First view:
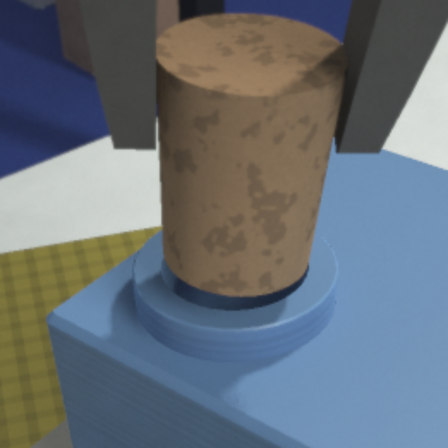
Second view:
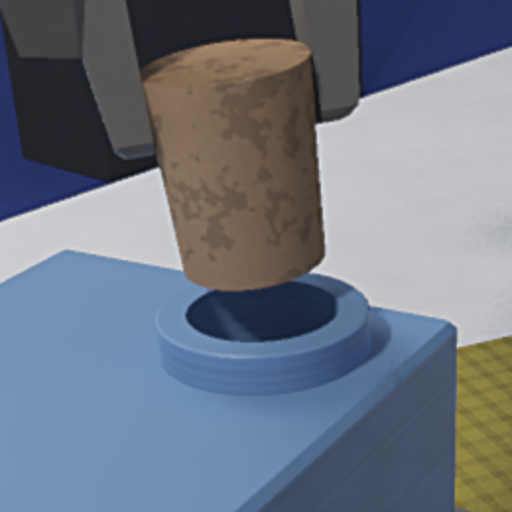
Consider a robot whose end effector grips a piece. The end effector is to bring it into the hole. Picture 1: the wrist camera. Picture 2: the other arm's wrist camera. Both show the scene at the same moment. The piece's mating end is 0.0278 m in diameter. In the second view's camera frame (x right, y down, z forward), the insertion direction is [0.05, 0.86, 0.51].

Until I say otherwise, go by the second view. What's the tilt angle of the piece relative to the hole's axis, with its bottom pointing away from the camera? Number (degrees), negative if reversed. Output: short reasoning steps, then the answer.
If it were straight, the piece would be seen about 69° from end-on
It's seen about 68° from end-on
Its rear end leans 69 - 68 = 1° nearer to the camera, so its bottom points further from the camera
So: 1

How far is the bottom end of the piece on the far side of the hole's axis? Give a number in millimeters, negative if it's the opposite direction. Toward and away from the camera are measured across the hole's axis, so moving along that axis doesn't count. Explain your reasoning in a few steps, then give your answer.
The second view: bottom at (254, 260), hole at (262, 309)
The first view: bottom at (236, 251), hole at (234, 264)
Let g be the gap along the axis, d the offset away from the second view's camera, and s the offset to the right in the second view
s ≈ -0.8 mm
In the second view it looks 9.0 mm out along the axis: 0.92 g + 0.4 d = 9.0
In the first view it looks 2.2 mm out along the axis: 0.82 g - 0.57 d + 0.05 s = 2.2
Solving: g = 7.1 mm, d = 6.2 mm
So: 6.2

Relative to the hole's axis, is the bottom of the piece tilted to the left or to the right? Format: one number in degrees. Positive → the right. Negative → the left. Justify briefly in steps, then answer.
Bottom at (254, 260)
30 mm back along its center line: (229, 97)
If it were straight, that would be at (243, 95)
The difference has a component of 13.8 px to the left
At about 5.84 px/mm, that's 13.8 / 5.84 = 2.4 mm
Its rear end leans asin(2.4 / 30) = 5° that way, so its bottom points to the right
So: 5
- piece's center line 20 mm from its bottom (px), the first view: (244, 148)
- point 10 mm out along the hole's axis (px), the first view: (233, 218)
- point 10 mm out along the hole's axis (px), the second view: (258, 257)
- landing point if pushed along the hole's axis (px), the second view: (257, 296)
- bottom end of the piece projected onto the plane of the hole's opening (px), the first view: (236, 284)

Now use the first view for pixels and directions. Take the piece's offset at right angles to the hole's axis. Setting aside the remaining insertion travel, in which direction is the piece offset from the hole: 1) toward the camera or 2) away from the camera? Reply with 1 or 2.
1

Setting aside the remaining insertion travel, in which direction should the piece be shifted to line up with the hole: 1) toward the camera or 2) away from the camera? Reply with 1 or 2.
2
